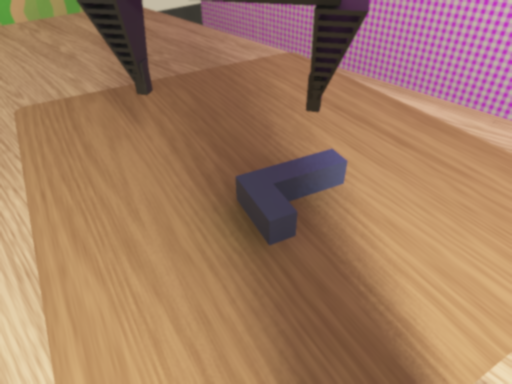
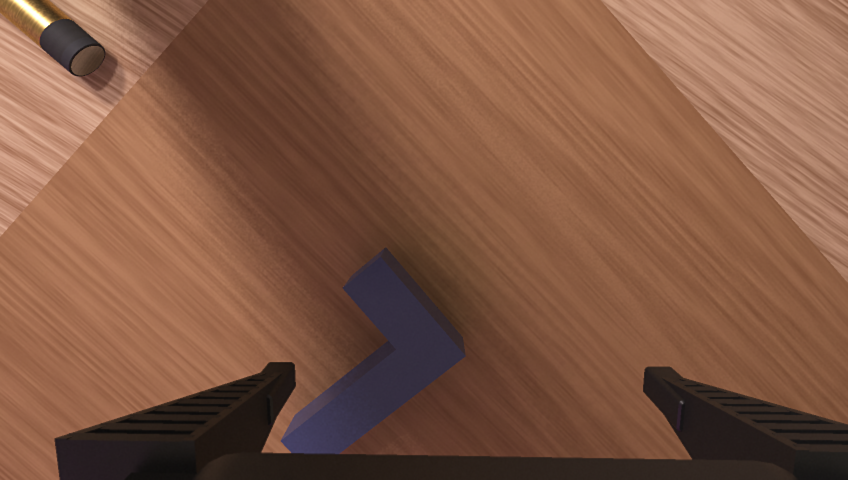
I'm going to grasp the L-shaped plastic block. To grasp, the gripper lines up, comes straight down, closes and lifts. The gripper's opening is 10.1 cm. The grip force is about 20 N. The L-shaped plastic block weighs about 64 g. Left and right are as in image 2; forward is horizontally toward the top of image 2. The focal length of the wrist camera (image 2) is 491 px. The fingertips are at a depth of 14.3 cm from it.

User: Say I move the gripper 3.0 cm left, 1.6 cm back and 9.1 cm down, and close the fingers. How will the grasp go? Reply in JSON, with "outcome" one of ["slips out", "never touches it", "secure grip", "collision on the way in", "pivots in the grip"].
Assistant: {"outcome": "secure grip"}

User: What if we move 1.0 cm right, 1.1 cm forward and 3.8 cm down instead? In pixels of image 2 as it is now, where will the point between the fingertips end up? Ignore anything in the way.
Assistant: (490, 304)

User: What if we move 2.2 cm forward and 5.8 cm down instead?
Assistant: (459, 261)
